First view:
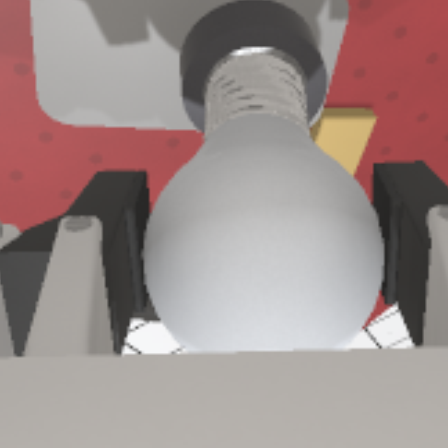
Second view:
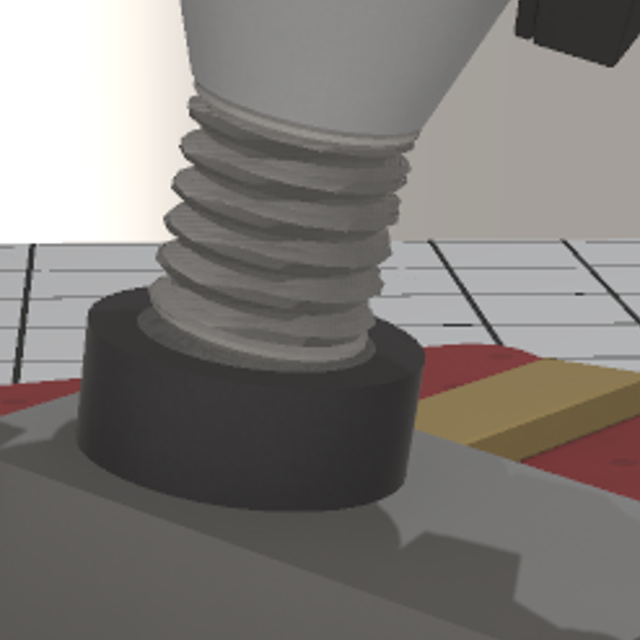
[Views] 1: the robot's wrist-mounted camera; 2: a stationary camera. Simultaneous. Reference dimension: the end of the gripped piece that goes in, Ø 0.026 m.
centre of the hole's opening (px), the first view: (255, 91)
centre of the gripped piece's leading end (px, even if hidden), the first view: (254, 92)
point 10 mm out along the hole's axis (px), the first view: (260, 114)
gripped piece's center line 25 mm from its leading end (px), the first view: (257, 154)
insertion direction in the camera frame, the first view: [-0.10, -0.67, 0.74]
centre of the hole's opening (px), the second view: (256, 333)
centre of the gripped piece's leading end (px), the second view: (257, 324)
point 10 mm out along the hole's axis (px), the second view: (268, 246)
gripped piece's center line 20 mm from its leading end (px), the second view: (296, 149)
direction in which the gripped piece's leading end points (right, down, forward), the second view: [-0.19, 0.84, 0.52]
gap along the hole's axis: 1.3 mm
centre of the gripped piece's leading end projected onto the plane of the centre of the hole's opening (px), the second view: (256, 335)
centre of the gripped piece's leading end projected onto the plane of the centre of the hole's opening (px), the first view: (254, 89)
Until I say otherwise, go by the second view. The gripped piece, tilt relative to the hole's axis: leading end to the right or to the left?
left
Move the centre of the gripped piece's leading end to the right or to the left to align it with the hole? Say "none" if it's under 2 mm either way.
none
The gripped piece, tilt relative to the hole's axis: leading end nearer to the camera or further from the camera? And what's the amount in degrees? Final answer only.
further, 2 deg
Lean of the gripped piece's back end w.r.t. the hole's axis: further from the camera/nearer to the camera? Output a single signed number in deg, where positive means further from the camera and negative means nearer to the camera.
-2
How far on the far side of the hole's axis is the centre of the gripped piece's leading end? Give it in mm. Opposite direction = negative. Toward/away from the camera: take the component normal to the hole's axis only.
-0.6
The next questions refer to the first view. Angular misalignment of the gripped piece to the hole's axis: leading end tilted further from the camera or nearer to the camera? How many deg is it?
further, 1 deg
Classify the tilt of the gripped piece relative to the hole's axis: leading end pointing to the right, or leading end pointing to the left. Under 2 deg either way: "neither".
right
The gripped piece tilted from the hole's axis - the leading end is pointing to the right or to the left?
right
